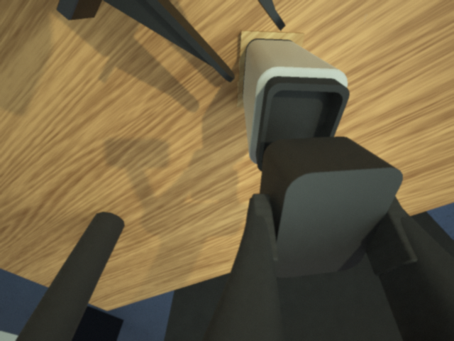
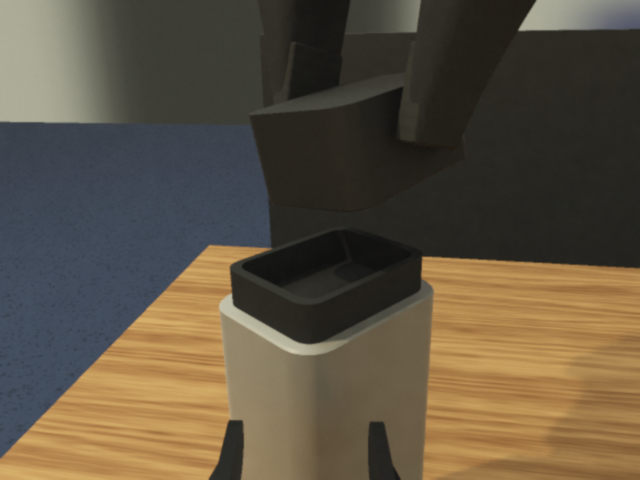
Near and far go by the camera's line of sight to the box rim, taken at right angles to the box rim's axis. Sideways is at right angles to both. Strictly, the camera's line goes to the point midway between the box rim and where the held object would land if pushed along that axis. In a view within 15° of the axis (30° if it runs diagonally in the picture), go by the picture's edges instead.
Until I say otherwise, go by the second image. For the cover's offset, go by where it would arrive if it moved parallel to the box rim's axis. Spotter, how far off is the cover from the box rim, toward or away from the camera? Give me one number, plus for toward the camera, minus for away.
-12.0 mm

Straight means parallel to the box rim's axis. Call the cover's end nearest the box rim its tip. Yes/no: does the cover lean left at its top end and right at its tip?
yes

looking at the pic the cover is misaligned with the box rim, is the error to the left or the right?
to the right

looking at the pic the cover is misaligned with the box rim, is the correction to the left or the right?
to the left
